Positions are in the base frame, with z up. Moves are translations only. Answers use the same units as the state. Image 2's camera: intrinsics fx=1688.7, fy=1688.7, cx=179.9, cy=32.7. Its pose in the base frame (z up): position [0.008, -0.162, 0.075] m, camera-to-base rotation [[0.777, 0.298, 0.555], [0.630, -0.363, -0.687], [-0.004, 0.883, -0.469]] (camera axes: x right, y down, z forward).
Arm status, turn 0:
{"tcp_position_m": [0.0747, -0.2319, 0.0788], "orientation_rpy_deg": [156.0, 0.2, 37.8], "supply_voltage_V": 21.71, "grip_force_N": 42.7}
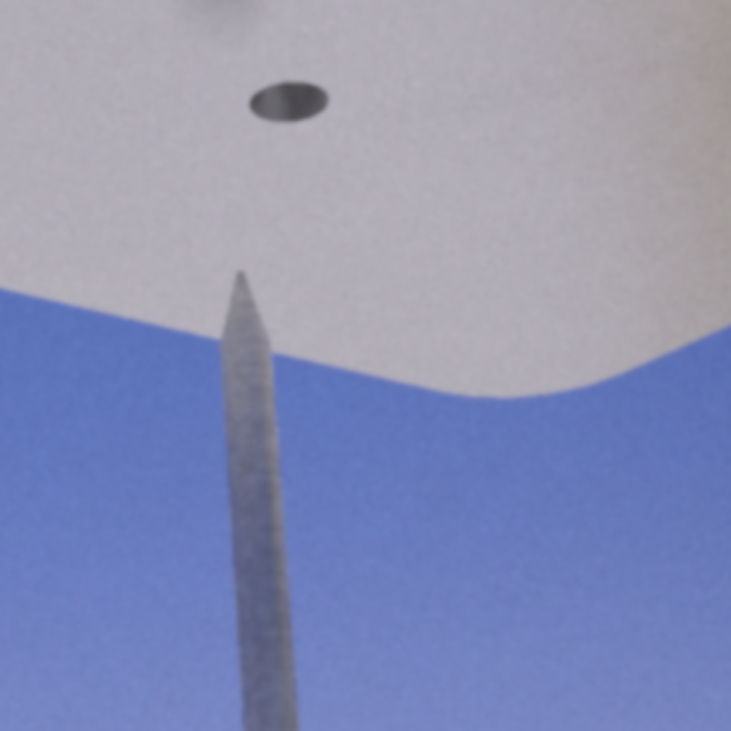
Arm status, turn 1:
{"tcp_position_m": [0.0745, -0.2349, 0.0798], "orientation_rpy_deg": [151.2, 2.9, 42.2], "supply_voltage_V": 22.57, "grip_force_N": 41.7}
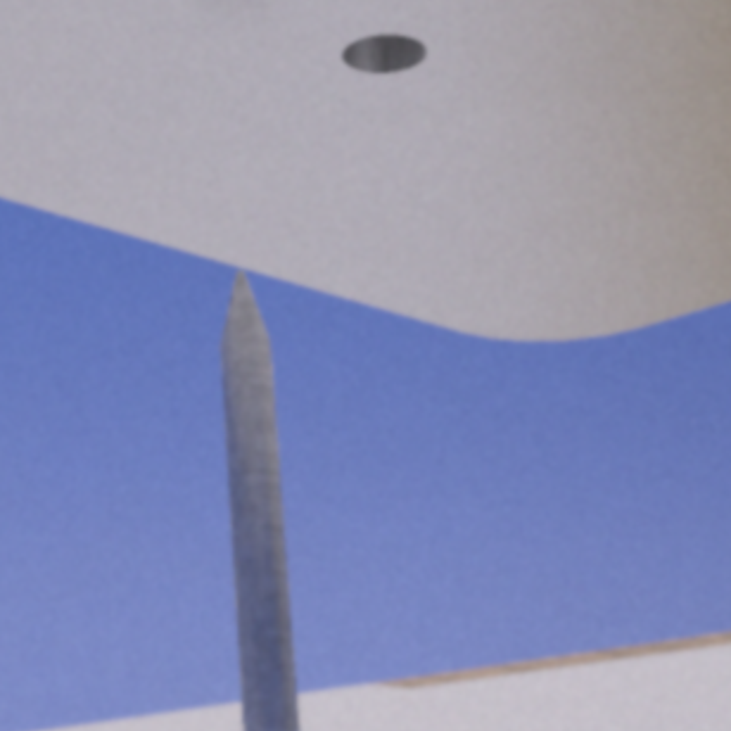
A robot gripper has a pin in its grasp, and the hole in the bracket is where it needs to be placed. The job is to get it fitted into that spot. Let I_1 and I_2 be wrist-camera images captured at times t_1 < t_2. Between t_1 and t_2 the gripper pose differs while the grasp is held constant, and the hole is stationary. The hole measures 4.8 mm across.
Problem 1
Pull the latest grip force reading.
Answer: 41.7 N

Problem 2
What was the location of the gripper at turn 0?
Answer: [0.0747, -0.2319, 0.0788]

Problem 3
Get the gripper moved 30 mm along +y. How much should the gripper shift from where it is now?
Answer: [0.0000, 0.0300, 0.0000]
